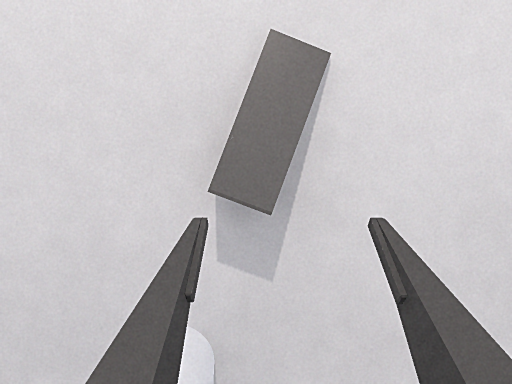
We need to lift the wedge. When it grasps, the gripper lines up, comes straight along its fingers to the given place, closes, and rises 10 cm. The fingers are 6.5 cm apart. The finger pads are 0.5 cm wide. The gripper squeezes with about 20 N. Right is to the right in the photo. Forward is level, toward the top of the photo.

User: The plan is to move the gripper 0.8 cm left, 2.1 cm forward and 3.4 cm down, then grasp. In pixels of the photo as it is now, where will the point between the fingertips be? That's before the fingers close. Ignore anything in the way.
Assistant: (267, 161)

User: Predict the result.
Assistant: The fingers miss it, and close on air.
